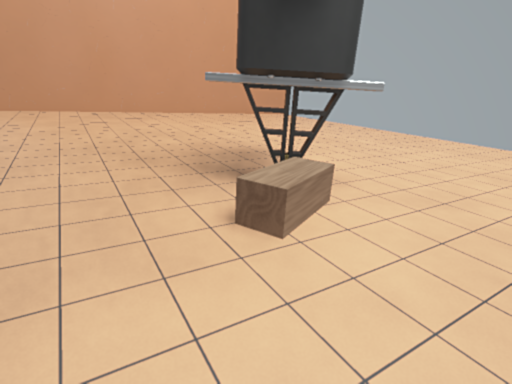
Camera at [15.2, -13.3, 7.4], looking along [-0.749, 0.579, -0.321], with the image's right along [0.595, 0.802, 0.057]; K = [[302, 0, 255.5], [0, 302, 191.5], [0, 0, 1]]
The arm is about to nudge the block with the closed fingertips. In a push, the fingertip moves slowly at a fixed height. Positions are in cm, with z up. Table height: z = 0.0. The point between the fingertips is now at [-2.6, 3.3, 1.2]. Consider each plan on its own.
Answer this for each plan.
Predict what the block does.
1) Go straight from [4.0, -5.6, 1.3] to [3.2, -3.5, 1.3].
It slides along with almost no turn.
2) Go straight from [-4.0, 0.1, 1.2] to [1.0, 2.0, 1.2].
It slides, and turns clockwise by about 35° (seen from above).
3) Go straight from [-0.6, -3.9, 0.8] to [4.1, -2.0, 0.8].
It slides, and turns counterclockwise by about 50° (seen from above).
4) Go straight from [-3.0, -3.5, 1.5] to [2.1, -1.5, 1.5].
It slides, and turns counterclockwise by about 30° (seen from above).
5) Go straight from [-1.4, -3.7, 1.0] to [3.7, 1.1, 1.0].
It slides, and turns counterclockwise by about 40° (seen from above).
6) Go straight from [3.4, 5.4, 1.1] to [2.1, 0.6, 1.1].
It slides, and turns counterclockwise by about 30° (seen from above).
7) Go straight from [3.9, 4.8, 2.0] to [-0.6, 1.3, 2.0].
It slides, and turns counterclockwise by about 50° (seen from above).
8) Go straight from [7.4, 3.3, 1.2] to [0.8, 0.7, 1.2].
It slides, and turns counterclockwise by about 45° (seen from above).
